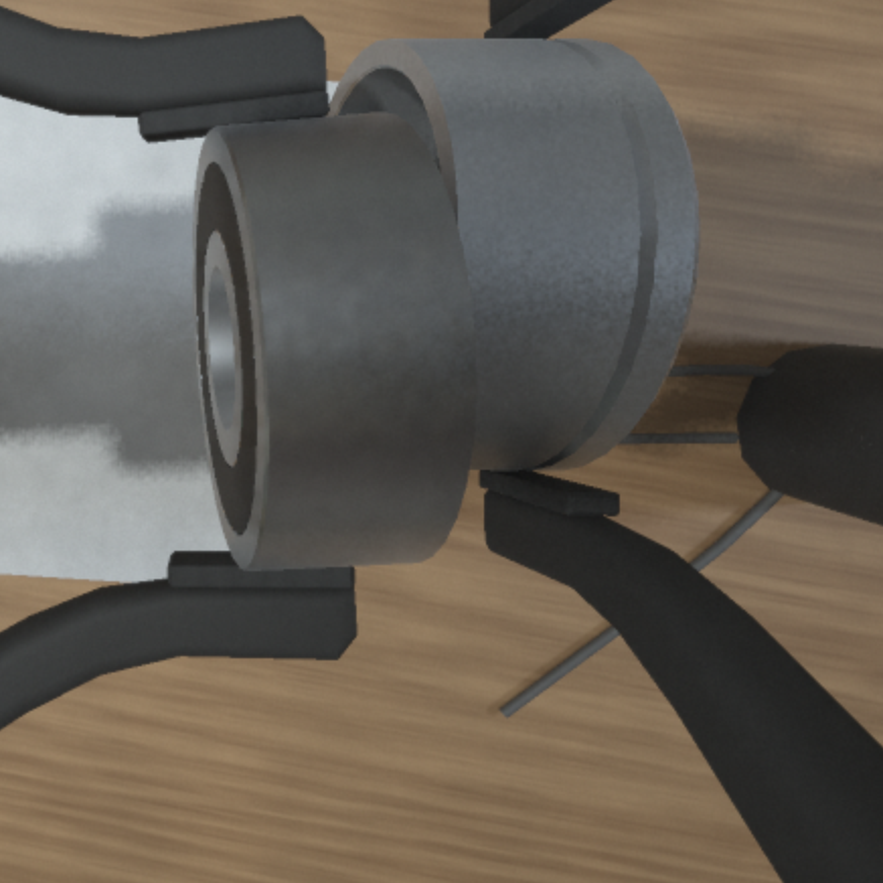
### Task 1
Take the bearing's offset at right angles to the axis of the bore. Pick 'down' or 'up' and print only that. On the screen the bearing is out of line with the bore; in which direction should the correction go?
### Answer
up

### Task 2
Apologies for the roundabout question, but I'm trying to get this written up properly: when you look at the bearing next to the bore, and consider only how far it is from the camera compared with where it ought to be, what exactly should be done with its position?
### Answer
Move it farther from the camera

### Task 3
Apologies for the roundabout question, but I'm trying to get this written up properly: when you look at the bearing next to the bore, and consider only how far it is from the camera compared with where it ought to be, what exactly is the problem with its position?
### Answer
It's too close to the camera

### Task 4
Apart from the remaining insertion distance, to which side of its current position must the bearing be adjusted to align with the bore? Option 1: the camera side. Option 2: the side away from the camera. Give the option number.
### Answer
2

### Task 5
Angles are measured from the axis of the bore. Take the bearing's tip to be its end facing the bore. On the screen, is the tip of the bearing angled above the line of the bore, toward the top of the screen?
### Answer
Yes

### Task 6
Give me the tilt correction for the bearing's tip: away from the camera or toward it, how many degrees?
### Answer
Away from the camera, 3°

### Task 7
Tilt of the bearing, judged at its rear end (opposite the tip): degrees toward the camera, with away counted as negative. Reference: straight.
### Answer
-3°

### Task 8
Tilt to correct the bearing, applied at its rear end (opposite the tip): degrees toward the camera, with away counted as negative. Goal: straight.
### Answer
3°
